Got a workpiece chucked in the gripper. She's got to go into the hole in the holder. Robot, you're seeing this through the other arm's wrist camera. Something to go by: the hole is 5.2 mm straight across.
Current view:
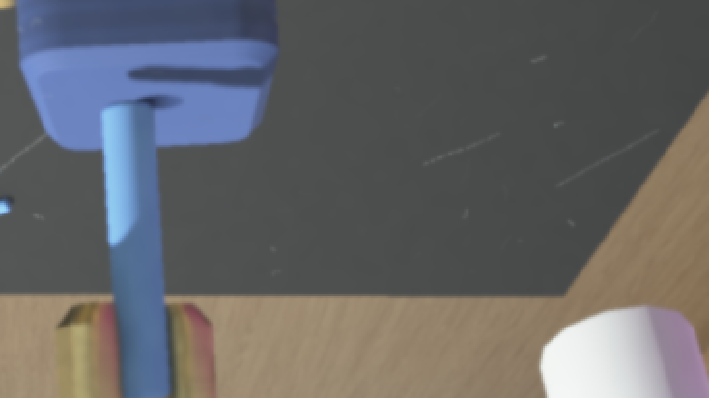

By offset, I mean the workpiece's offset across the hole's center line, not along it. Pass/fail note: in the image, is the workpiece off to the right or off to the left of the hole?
Off to the left

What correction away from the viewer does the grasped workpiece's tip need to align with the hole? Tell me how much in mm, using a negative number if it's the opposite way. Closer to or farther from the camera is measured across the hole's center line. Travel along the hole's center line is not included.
10.2

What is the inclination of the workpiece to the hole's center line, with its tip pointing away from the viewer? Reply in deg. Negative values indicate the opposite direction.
0
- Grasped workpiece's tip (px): (128, 106)
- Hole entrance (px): (158, 102)
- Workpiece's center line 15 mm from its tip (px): (137, 269)
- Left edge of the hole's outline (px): (132, 103)
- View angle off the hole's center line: 74 deg
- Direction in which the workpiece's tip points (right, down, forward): [-0.06, -1.00, 0.01]
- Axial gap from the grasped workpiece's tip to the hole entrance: 3.1 mm
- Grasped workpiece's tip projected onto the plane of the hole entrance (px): (126, 72)
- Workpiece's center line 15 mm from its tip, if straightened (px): (137, 269)
